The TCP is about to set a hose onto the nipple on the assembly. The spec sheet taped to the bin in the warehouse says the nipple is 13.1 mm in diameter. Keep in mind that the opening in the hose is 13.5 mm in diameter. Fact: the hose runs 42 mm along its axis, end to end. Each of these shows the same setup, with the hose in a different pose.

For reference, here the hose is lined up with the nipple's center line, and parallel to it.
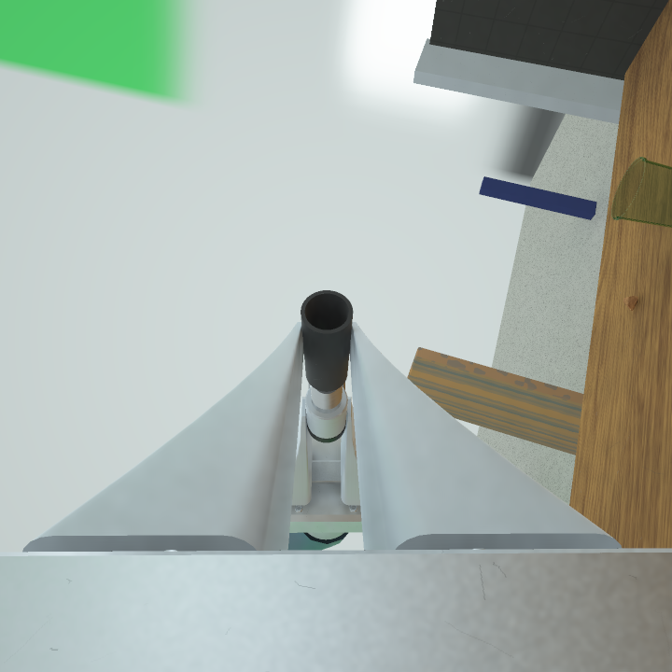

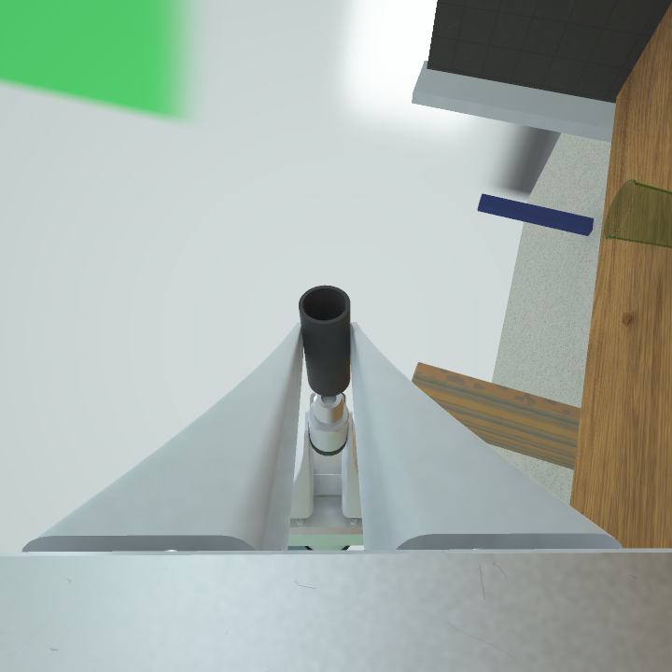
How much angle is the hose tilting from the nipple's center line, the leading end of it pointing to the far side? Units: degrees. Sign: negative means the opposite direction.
-5
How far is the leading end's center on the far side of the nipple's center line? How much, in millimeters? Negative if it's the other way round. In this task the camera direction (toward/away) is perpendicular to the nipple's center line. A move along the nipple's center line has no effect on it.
-2.1
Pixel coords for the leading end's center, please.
[329, 378]
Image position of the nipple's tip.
[328, 397]

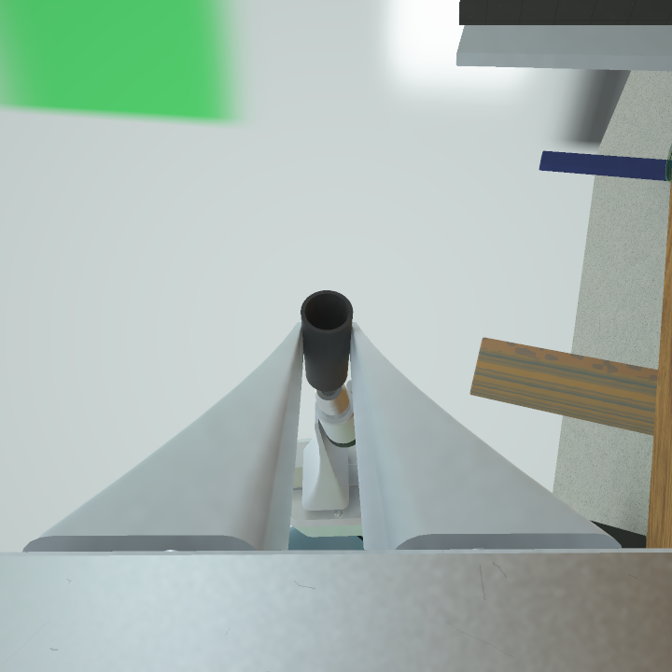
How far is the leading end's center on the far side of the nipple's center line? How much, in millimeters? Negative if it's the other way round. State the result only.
1.7
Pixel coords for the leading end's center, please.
[326, 372]
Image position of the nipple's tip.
[329, 388]

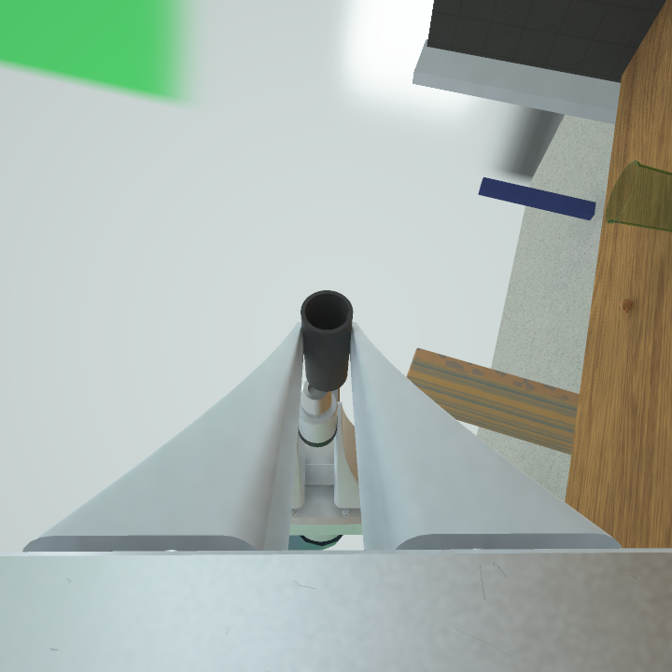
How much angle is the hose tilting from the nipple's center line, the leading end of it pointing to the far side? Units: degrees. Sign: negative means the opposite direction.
0
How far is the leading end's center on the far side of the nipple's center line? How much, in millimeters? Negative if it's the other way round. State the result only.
1.0
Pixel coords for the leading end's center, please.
[326, 372]
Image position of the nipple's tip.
[315, 388]

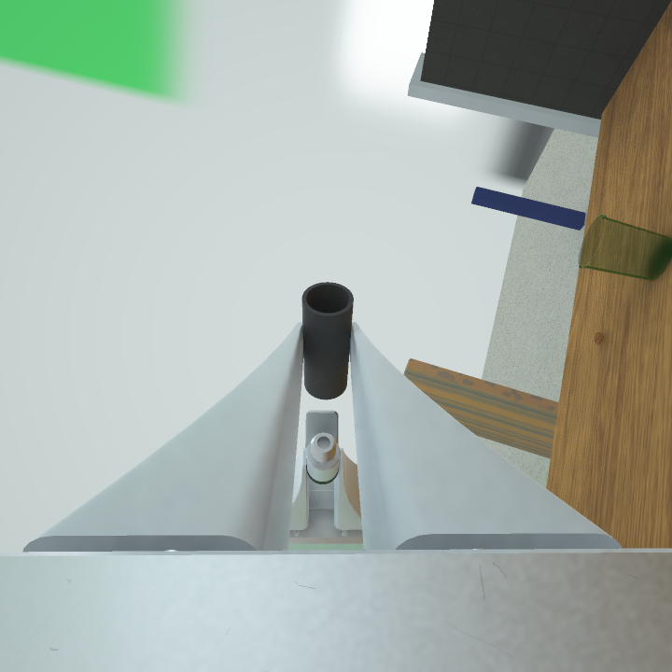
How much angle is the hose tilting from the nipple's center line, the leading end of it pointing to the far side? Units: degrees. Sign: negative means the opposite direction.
-13
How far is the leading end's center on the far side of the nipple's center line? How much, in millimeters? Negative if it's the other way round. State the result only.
0.0
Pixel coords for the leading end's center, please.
[325, 382]
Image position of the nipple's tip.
[323, 442]

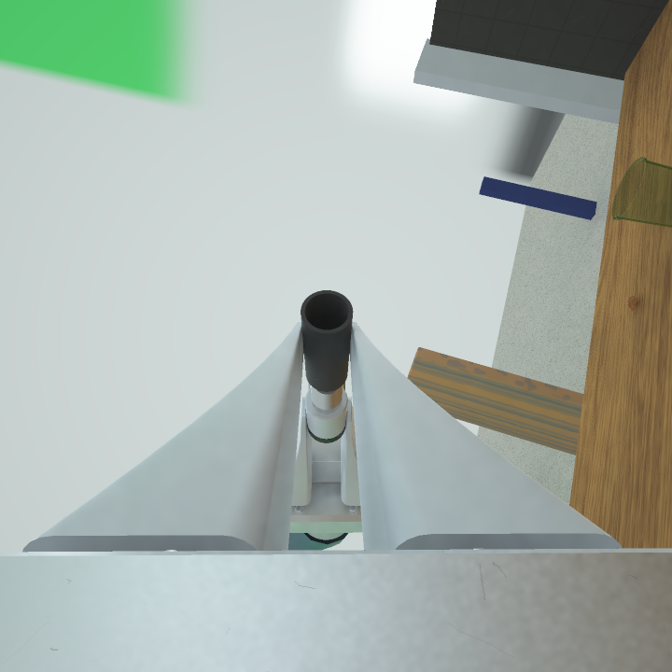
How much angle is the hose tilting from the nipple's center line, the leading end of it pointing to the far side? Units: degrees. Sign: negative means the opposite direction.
0
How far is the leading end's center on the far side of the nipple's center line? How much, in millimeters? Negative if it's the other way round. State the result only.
0.1
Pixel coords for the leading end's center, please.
[326, 372]
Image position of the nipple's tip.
[326, 382]

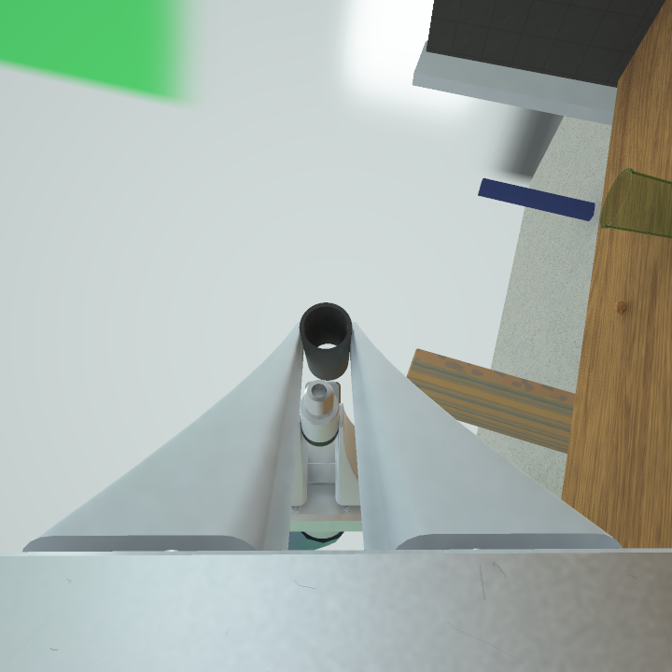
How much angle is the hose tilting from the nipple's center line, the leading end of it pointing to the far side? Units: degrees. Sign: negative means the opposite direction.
14
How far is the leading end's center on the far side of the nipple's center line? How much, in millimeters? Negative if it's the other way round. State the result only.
2.7
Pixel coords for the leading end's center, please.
[328, 360]
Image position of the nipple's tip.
[319, 390]
